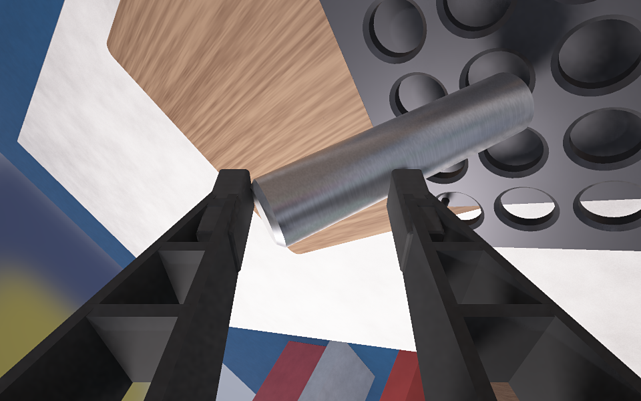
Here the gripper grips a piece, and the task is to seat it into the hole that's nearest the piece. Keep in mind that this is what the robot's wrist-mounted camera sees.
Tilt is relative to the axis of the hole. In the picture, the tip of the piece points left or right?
right
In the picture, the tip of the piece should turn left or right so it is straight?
left
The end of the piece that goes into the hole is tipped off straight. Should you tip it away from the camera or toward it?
away
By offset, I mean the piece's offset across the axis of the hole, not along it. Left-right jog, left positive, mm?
7.3 mm
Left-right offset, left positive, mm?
-7.3 mm
